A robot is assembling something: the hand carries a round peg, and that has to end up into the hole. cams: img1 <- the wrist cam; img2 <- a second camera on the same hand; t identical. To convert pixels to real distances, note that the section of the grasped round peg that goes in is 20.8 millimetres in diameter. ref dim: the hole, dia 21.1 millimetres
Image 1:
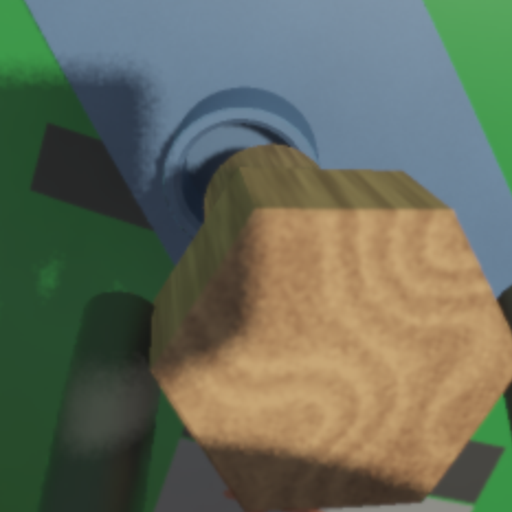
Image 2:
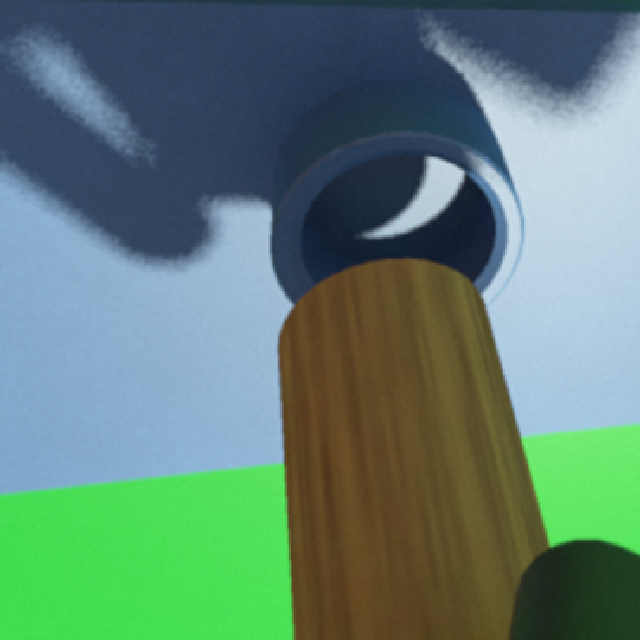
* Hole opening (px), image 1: (241,184)
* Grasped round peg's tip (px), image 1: (269,208)
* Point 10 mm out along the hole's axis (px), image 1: (239,205)
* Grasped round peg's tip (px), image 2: (386,335)
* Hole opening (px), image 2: (401,244)
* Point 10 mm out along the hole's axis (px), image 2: (409,295)
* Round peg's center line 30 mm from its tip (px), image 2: (429,600)
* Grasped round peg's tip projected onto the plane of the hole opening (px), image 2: (380,277)
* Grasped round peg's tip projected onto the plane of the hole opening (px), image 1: (269,185)
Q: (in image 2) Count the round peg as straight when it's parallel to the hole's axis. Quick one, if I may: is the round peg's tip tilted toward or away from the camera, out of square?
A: Toward
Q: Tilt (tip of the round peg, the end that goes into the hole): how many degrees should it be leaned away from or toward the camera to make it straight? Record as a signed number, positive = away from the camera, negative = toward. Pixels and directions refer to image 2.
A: 10°
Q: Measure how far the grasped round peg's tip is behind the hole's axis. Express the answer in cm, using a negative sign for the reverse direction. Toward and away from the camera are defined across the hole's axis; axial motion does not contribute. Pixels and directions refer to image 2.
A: +0.39
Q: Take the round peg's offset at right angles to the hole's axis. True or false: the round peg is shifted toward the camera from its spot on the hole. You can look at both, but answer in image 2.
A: False
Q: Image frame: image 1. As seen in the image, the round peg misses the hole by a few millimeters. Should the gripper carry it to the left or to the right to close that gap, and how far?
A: To the left, 4.8 mm
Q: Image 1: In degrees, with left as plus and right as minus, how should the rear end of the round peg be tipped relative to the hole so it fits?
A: +6°
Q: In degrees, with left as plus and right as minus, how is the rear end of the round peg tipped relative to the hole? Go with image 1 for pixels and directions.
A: -6°
